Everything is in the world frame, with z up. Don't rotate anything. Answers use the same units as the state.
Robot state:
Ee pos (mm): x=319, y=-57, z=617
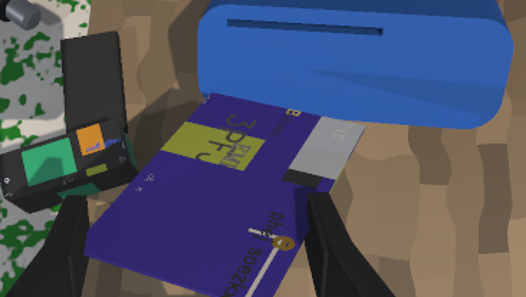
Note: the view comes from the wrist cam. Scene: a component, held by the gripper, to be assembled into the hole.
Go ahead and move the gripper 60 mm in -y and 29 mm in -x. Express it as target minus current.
x=-29, y=-60, z=0
